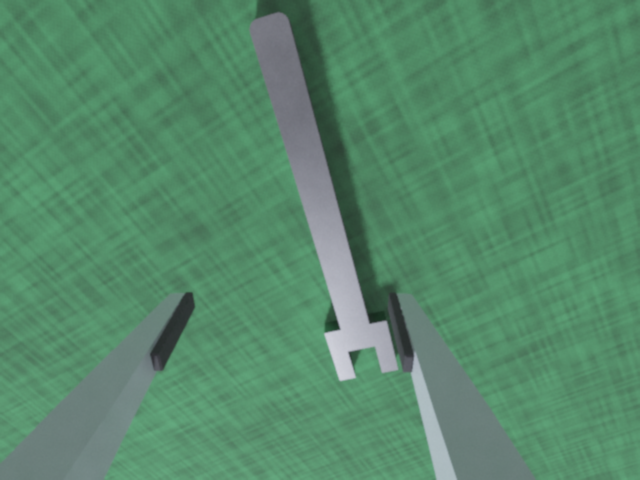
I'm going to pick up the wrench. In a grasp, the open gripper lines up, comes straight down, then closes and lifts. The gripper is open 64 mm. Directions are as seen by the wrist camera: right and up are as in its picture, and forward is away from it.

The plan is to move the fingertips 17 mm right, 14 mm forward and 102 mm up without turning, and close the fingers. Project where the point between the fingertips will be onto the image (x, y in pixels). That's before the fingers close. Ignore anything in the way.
(338, 15)

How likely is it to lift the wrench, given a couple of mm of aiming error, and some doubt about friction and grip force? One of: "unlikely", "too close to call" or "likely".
too close to call

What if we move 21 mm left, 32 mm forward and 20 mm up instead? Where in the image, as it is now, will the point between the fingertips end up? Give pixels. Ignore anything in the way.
(245, 239)

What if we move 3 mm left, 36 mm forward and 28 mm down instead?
(290, 353)

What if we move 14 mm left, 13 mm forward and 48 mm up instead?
(254, 161)

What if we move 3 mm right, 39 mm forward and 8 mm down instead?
(304, 303)
